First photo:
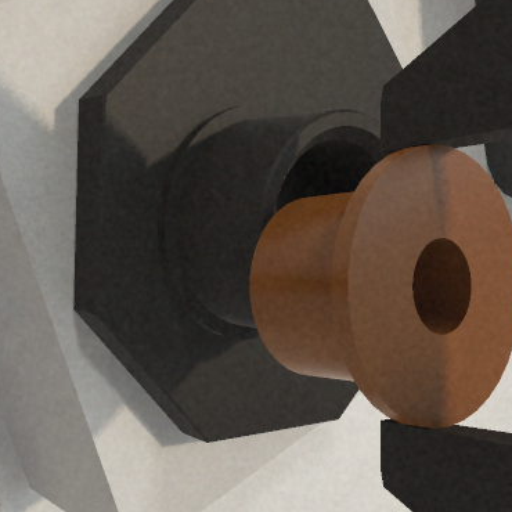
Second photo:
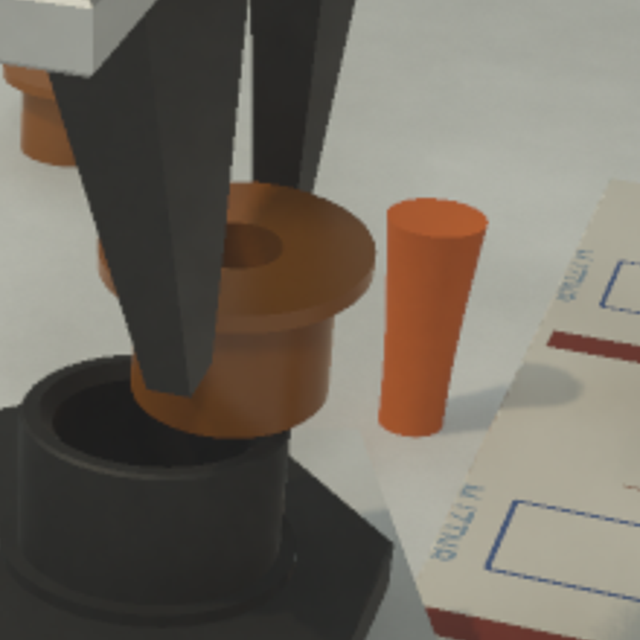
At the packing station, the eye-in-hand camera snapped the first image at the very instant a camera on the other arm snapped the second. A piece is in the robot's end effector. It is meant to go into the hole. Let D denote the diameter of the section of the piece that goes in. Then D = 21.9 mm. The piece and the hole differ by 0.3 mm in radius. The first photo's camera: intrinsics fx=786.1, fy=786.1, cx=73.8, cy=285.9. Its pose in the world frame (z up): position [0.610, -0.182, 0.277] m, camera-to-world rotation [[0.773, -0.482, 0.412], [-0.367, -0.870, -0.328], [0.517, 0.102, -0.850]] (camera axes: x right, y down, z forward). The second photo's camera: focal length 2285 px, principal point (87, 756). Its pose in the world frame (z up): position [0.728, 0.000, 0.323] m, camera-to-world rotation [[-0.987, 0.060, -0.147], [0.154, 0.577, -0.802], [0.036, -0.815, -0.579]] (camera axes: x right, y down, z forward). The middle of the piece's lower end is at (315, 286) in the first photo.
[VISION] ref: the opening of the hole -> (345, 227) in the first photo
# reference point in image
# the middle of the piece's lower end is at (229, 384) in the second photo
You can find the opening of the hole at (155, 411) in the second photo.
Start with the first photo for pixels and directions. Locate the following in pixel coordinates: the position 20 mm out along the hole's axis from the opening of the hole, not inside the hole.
(498, 235)

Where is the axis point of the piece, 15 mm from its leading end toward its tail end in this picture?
(425, 286)

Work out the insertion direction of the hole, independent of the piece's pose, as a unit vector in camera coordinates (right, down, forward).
[-0.52, -0.10, 0.85]

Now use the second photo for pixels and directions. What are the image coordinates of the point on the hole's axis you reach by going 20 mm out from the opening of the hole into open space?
(165, 238)

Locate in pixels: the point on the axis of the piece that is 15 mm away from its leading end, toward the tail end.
(235, 262)

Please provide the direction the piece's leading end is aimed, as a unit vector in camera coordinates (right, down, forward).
[0.00, 0.76, 0.65]

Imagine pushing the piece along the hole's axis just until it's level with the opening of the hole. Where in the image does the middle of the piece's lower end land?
(229, 394)

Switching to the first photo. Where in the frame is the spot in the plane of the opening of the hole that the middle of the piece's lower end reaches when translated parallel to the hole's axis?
(307, 285)

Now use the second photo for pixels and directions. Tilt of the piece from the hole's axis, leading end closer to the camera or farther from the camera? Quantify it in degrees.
Farther, 6 deg

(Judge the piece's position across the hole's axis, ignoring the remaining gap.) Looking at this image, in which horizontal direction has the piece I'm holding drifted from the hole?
To the right.

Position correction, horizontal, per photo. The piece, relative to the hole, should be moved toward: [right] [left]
Left

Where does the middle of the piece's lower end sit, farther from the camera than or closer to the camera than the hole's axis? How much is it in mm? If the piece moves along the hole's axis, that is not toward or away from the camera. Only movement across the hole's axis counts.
Farther, 5.4 mm

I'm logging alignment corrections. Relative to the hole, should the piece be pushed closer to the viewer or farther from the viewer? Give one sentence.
It should be pushed closer to the viewer.

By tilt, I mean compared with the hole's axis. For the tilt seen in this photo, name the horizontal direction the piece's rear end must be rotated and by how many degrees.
Right, 2°

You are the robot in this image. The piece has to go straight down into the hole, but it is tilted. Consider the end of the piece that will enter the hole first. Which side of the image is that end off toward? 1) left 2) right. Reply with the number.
2
